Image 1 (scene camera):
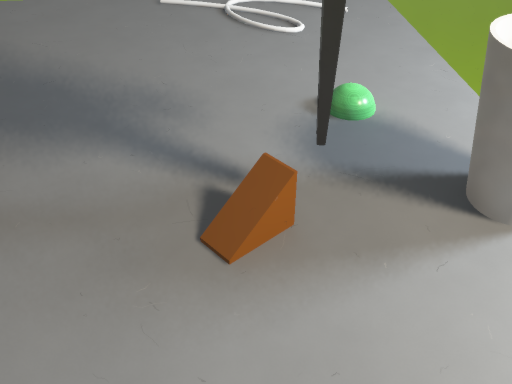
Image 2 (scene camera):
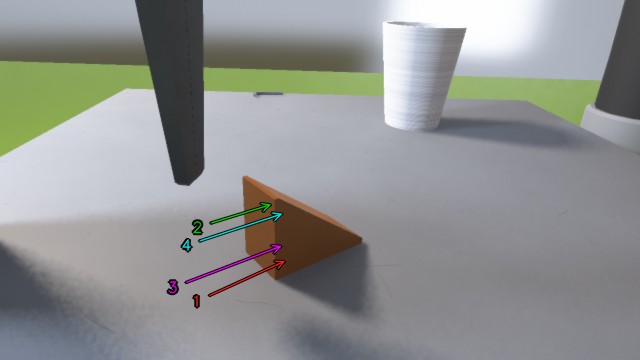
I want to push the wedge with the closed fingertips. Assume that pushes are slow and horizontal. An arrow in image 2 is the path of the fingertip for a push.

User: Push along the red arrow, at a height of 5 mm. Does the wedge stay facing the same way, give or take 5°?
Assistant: No
